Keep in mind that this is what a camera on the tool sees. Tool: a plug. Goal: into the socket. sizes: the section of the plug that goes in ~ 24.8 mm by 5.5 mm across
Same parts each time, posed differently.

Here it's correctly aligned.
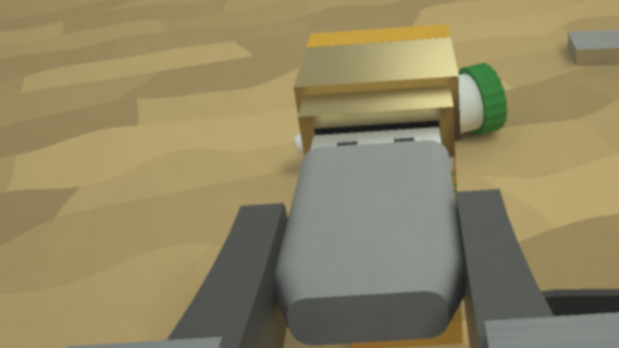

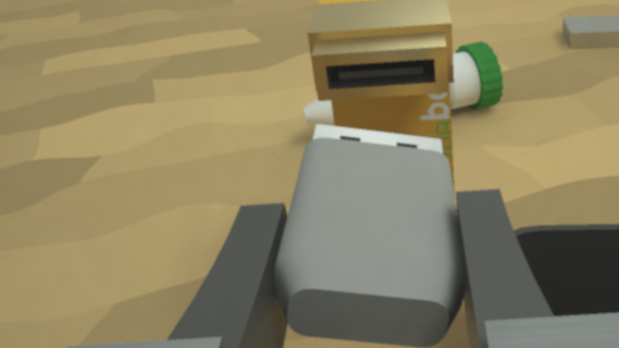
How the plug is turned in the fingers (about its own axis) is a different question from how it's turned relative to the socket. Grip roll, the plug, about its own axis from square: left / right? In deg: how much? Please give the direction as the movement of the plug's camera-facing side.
Right, 12°
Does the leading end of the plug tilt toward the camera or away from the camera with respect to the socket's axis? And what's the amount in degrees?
0°
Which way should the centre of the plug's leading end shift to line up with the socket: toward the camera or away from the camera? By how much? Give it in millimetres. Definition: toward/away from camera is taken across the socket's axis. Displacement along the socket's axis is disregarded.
Toward, 3.6 mm
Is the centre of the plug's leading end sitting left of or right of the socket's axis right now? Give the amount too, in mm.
Right, 0.3 mm
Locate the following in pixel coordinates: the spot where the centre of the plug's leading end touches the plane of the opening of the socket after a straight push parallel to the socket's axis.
[381, 88]
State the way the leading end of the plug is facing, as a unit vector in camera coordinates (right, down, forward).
[-0.01, -0.45, 0.89]
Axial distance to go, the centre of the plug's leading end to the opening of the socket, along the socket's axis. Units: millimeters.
25.9 mm

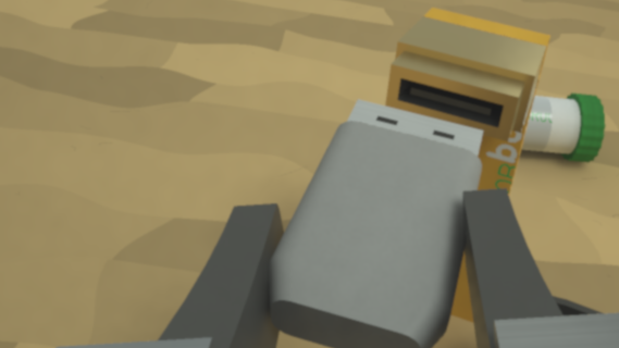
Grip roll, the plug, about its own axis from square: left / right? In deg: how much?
Right, 11°
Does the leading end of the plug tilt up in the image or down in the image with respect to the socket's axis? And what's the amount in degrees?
Up, 13°
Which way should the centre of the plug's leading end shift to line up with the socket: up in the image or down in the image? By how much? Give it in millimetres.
Down, 7.4 mm
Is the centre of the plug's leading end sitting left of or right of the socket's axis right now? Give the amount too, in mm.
Right, 0.8 mm
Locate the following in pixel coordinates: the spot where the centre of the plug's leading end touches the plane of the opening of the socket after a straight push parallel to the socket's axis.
[453, 73]
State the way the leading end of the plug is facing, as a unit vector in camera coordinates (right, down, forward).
[0.24, -0.59, 0.77]
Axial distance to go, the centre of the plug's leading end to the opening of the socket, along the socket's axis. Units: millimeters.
27.8 mm

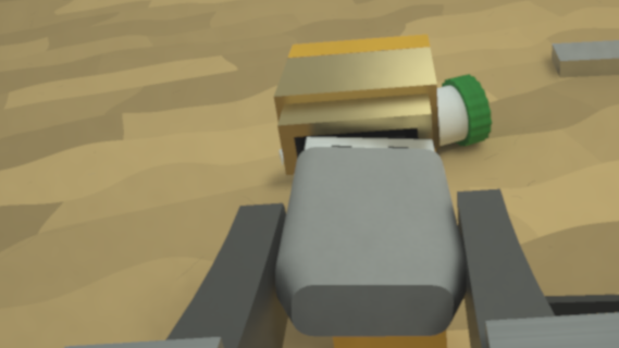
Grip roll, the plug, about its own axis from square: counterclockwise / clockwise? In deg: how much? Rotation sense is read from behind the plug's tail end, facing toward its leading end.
Clockwise, 7°
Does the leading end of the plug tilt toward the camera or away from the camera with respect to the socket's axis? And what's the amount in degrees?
Away, 2°
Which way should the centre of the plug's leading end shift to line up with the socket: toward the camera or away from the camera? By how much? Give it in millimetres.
Away, 0.6 mm
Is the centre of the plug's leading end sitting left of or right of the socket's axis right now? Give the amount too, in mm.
Right, 2.5 mm
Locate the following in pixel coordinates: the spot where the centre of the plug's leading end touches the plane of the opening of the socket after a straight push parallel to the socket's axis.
[369, 143]
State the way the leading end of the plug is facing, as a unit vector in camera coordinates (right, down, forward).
[-0.06, -0.39, 0.92]
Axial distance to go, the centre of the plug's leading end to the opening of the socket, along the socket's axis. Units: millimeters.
2.9 mm

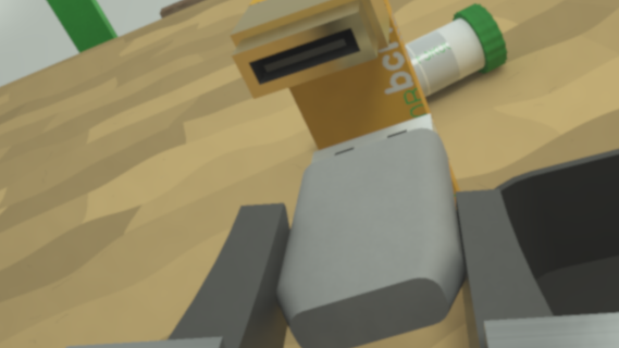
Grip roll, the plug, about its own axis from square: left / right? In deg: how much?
Left, 16°
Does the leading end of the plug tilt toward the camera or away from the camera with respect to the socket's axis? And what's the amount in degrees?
0°
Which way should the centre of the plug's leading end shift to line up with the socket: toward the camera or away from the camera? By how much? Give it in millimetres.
Toward, 4.7 mm
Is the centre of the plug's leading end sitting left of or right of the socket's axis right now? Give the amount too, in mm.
Right, 18.4 mm
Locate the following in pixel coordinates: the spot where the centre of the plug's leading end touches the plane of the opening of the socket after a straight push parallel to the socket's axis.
[379, 90]
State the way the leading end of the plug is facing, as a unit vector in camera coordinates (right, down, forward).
[-0.02, -0.44, 0.90]
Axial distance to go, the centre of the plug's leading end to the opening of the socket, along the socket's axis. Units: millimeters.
25.0 mm

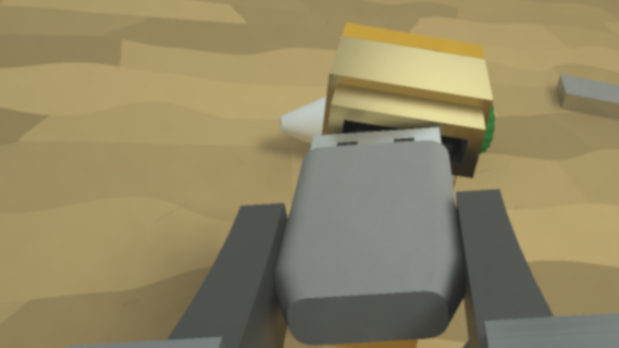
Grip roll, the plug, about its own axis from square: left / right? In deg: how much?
0°
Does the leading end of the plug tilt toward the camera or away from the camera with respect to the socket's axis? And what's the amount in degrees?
0°
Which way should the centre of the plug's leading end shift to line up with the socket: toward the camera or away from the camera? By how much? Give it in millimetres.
Away, 0.1 mm
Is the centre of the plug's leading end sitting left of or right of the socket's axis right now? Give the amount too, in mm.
Left, 5.2 mm
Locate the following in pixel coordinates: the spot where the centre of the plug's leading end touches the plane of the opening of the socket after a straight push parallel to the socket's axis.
[378, 139]
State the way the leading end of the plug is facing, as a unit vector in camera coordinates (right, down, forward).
[-0.01, -0.45, 0.89]
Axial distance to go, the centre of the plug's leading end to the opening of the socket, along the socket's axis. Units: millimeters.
1.6 mm

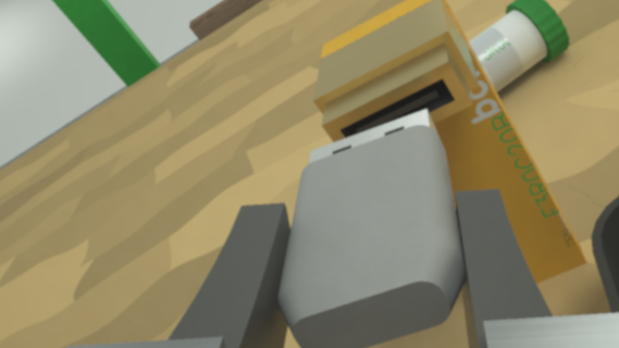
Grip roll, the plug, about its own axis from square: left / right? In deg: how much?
Left, 18°
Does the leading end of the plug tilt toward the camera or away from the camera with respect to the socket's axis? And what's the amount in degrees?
Away, 1°
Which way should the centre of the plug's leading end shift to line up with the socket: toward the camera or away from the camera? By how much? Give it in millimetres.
Away, 1.1 mm
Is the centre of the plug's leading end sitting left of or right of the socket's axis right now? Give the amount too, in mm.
Left, 4.9 mm
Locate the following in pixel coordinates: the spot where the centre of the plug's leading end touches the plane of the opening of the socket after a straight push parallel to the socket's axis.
[374, 111]
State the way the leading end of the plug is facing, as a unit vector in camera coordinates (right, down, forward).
[-0.04, -0.47, 0.88]
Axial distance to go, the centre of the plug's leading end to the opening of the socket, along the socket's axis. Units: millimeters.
11.8 mm

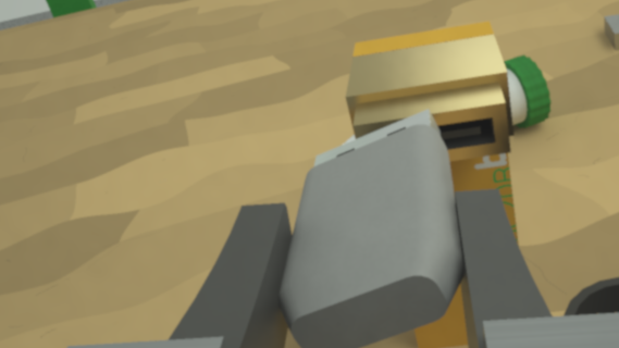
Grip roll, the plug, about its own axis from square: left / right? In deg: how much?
Left, 21°
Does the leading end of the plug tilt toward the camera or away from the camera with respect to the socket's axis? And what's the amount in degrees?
0°
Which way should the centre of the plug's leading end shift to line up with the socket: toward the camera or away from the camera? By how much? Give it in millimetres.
Away, 1.3 mm
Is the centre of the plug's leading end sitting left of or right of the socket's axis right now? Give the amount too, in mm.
Left, 11.2 mm
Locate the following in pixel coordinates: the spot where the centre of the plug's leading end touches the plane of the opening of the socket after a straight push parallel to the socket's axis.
[378, 134]
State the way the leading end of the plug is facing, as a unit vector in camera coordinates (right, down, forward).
[-0.01, -0.45, 0.89]
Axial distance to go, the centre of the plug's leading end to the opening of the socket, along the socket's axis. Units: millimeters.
3.7 mm
